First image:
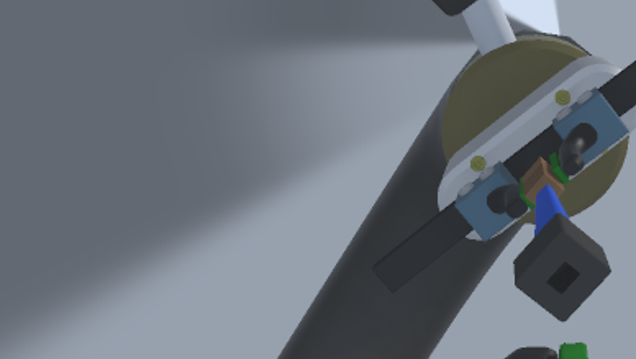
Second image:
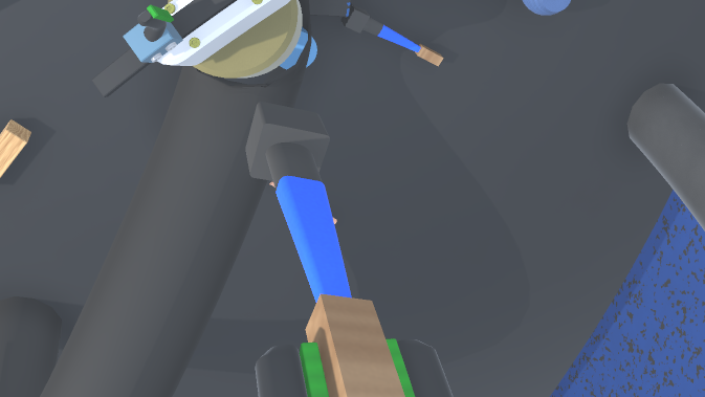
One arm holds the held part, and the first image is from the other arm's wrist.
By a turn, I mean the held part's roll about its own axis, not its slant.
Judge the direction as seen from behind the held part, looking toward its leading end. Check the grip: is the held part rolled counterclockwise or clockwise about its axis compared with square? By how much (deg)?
clockwise, 11°
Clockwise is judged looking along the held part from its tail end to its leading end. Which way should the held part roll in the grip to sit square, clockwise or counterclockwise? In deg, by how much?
counterclockwise, 11°
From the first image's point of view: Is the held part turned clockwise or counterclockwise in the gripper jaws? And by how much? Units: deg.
counterclockwise, 11°
